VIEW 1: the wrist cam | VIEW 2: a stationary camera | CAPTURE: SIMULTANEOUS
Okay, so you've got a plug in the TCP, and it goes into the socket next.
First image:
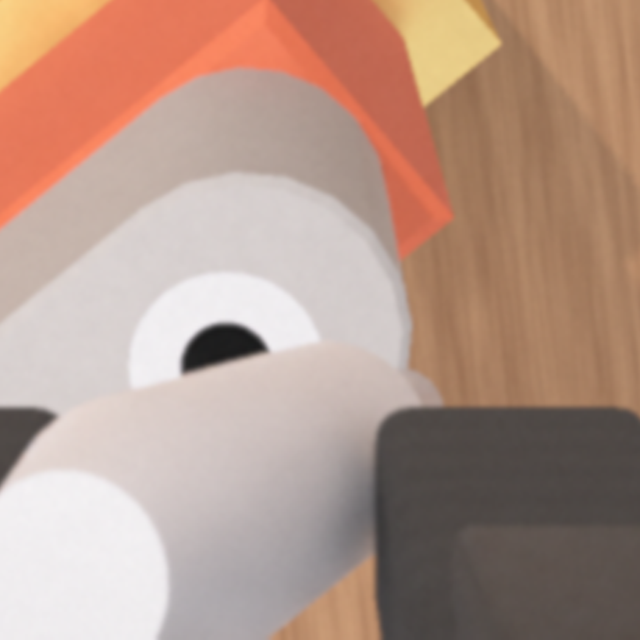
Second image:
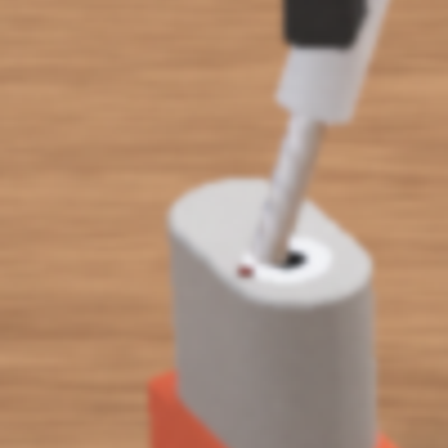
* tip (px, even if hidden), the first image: (403,412)
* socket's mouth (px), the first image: (226,366)
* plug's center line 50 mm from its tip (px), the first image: (88,569)
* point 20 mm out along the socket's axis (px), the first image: (219,545)
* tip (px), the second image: (265,261)
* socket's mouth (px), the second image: (287,260)
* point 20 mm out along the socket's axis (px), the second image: (280,97)
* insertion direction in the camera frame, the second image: [0.00, 0.92, 0.38]
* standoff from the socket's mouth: 0.005 m
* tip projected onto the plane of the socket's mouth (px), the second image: (267,298)
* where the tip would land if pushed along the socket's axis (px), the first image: (397,376)
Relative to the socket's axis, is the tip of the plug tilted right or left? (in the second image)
left
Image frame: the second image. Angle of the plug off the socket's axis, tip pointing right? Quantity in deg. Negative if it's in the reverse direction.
-19
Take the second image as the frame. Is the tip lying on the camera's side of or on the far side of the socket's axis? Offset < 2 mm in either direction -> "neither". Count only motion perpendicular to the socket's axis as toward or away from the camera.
camera's side
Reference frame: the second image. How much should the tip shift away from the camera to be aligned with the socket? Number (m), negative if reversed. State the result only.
0.008
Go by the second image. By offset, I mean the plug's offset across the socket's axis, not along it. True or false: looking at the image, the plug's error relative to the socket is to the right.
False
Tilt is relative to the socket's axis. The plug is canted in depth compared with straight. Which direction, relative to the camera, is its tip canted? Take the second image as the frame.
Toward the camera
